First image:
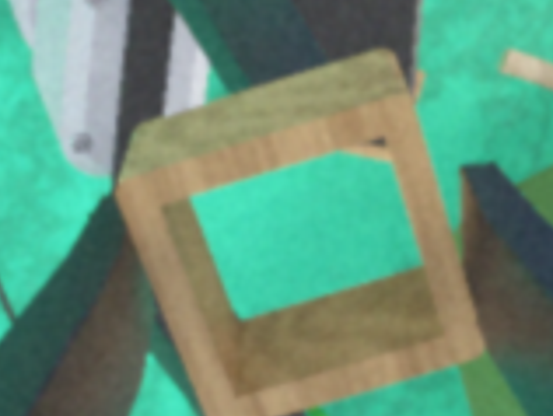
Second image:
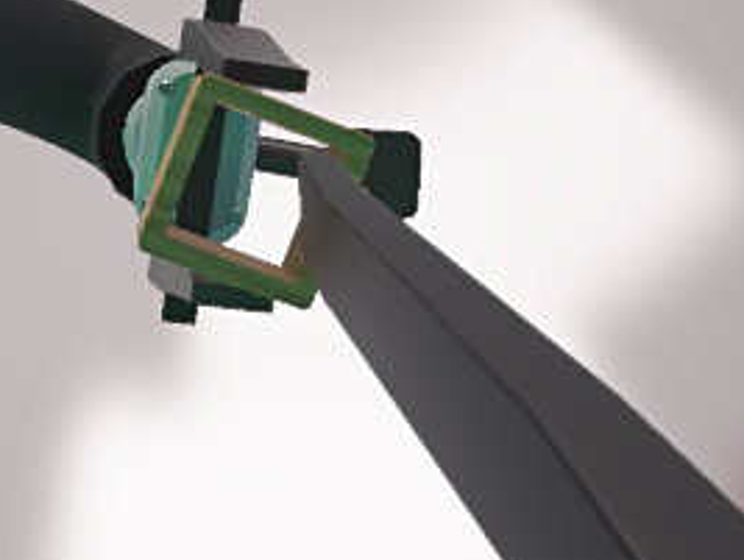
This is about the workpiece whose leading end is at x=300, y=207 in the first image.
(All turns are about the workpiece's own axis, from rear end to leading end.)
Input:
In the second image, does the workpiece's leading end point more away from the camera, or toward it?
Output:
toward
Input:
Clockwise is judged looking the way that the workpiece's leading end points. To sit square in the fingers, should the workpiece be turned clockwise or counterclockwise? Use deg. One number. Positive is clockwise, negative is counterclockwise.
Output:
+13
